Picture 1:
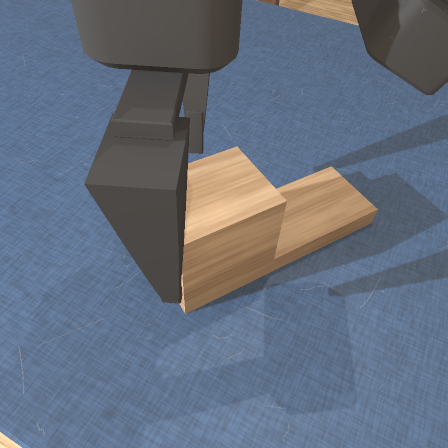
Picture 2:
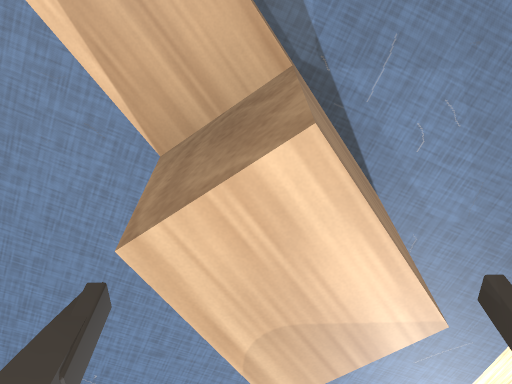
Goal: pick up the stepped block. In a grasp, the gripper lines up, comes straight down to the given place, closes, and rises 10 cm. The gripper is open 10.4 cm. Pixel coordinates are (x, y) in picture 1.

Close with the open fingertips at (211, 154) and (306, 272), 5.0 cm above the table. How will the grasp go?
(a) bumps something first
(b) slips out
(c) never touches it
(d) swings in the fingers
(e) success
e
